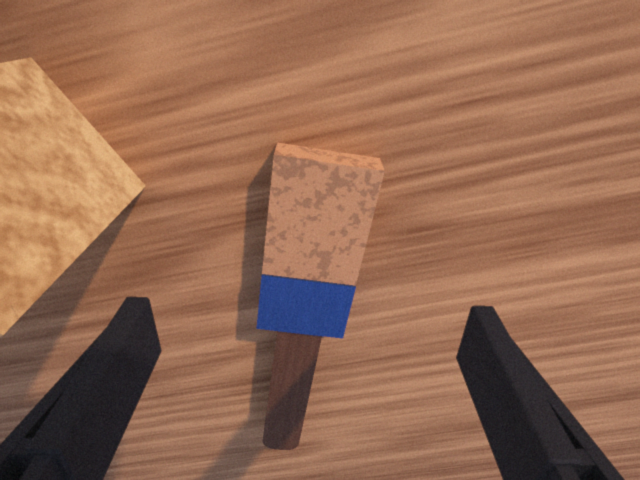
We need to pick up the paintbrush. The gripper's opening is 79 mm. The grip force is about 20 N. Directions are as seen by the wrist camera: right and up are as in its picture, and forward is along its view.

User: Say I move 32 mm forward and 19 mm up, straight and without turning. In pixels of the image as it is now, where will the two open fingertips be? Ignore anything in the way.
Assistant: [195, 248] and [428, 255]

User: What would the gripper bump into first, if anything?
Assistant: Nothing
